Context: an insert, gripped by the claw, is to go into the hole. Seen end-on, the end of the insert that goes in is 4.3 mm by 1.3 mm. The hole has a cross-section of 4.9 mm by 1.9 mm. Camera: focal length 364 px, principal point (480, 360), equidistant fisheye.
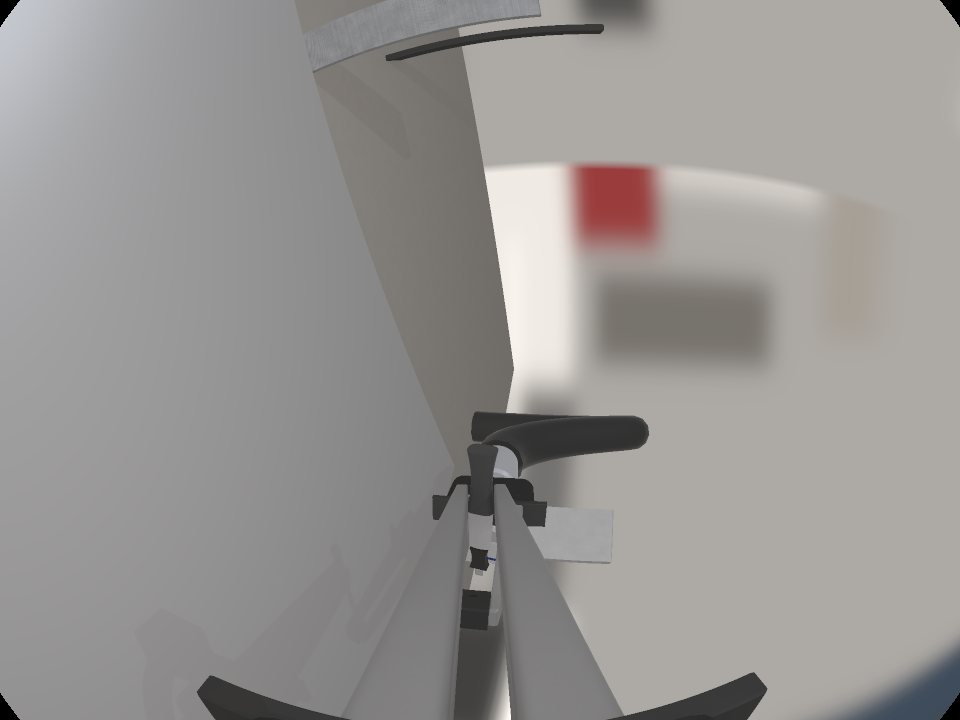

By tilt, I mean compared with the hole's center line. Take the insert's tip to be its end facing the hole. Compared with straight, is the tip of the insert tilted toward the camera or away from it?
The tip is tilted 8° away from the camera.

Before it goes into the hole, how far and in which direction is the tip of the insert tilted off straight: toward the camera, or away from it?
8° away from the camera

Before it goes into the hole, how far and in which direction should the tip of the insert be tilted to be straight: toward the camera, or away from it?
8° toward the camera

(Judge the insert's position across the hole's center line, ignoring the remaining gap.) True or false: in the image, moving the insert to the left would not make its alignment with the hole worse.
True

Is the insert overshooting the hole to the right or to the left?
right

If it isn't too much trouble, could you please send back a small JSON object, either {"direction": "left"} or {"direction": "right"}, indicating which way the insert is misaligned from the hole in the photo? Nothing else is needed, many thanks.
{"direction": "right"}

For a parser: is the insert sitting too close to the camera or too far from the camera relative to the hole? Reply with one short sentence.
It is too close to the camera.

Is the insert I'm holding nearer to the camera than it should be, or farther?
It's nearer than it should be.

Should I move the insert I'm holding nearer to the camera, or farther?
I should move it farther.
